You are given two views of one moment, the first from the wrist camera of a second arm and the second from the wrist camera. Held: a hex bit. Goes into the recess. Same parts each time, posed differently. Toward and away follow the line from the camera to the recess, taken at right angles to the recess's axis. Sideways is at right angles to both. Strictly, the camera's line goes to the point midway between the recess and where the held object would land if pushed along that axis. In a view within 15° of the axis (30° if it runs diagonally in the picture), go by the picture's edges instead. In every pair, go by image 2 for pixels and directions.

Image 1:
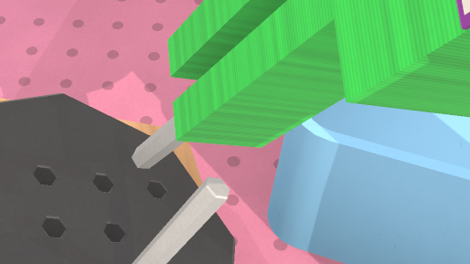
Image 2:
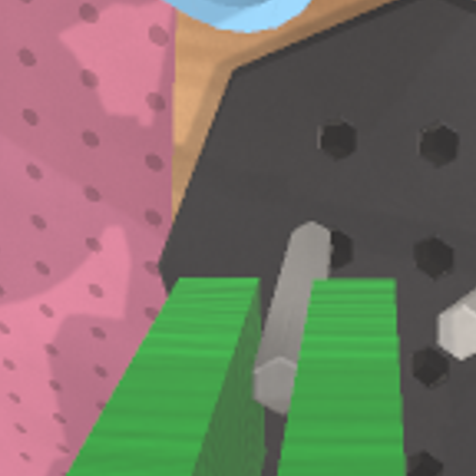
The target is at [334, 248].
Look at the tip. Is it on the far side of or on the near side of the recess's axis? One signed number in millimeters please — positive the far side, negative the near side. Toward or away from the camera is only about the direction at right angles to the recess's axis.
-3.2
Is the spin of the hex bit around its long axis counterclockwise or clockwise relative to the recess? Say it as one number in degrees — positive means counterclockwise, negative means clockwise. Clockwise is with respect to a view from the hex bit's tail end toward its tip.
0
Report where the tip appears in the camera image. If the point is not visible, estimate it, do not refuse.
[312, 241]
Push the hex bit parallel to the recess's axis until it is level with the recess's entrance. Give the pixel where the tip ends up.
[351, 227]
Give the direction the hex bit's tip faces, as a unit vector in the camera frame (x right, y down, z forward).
[-0.01, -0.18, 0.98]

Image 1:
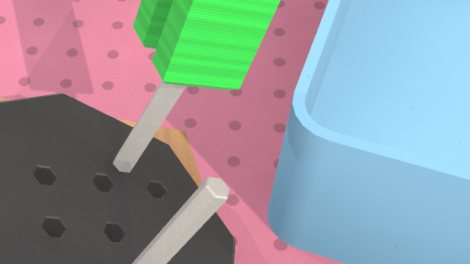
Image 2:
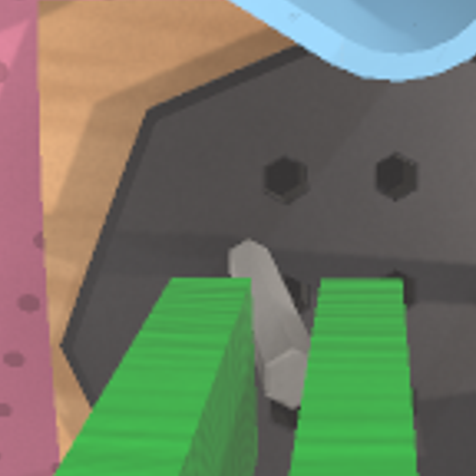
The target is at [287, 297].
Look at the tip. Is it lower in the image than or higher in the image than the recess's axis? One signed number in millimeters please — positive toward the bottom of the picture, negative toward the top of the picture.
-5.0
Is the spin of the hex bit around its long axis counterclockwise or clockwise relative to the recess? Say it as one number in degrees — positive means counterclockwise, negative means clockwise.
0
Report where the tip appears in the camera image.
[248, 260]
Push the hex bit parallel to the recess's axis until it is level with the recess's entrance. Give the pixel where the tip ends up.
[247, 257]
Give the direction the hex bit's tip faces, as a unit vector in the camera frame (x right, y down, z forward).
[-0.21, -0.12, 0.97]

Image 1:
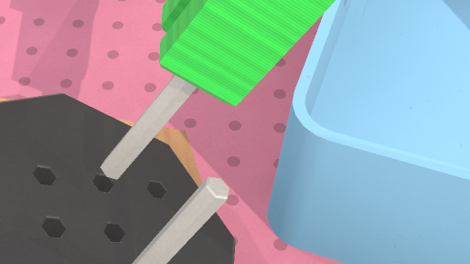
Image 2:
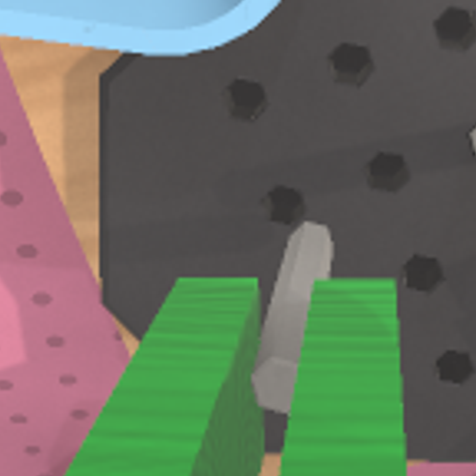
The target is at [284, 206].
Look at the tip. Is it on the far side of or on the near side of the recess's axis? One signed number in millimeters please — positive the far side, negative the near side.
1.2
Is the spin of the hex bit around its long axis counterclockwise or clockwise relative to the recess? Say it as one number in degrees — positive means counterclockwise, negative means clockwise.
-4
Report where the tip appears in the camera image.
[311, 241]
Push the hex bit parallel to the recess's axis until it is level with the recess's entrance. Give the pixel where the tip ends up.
[313, 219]
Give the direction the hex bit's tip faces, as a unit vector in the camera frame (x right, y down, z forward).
[-0.01, -0.18, 0.98]

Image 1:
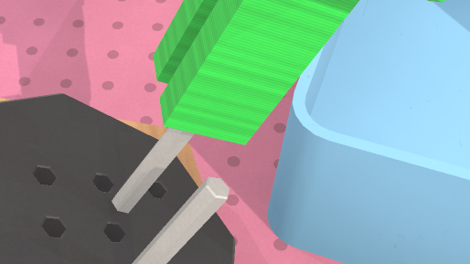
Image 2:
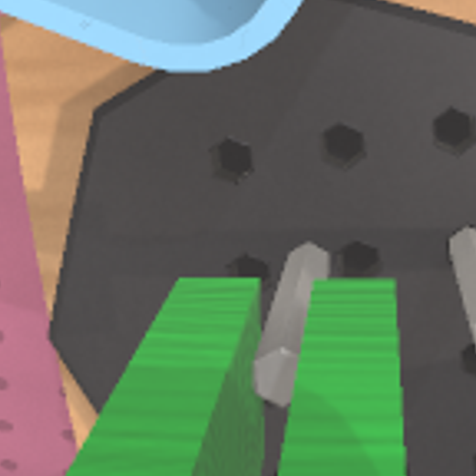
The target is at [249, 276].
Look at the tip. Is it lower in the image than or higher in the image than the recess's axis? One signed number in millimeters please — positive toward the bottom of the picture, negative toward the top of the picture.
-2.4
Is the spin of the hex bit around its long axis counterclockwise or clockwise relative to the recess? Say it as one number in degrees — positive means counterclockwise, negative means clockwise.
-8
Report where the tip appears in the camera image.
[309, 262]
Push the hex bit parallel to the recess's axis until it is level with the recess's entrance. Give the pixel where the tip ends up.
[310, 257]
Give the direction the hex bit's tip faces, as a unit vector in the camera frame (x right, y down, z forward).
[-0.02, -0.11, 0.99]

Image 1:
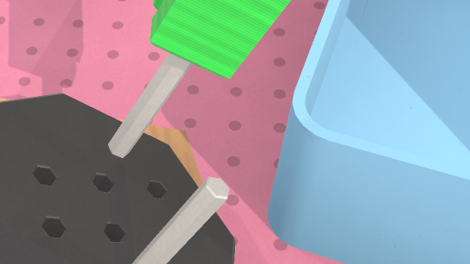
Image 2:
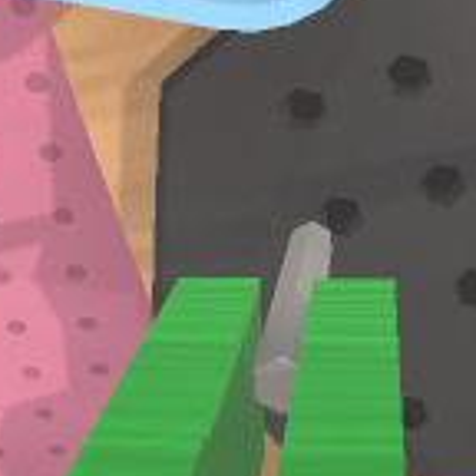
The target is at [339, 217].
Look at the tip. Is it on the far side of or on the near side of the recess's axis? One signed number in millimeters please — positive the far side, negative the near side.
1.3
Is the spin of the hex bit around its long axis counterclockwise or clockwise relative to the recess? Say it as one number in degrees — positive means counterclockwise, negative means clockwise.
-18
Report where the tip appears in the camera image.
[312, 241]
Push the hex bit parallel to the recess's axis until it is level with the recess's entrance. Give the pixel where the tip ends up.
[316, 222]
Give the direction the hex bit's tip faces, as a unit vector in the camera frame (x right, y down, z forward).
[-0.01, -0.18, 0.98]

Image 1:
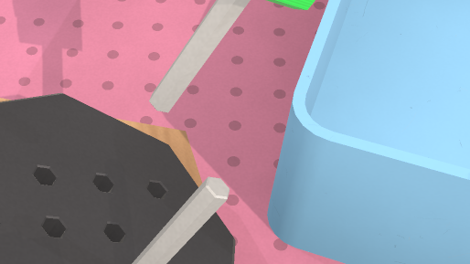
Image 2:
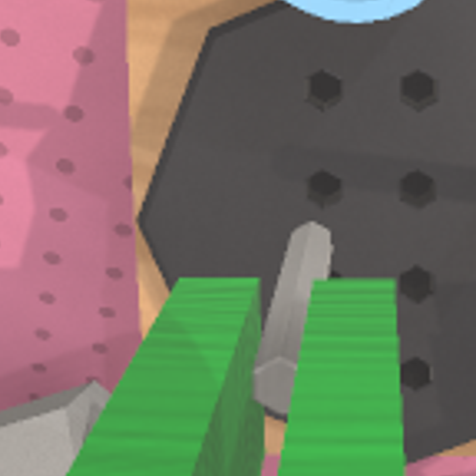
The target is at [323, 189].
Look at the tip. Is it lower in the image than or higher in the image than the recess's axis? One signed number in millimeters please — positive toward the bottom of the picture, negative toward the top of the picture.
0.0
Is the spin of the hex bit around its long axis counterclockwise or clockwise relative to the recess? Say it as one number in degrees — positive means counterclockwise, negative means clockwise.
0
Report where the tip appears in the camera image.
[312, 241]
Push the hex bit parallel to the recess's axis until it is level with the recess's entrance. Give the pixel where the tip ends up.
[323, 189]
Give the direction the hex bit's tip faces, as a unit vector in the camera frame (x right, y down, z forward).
[-0.01, -0.18, 0.98]
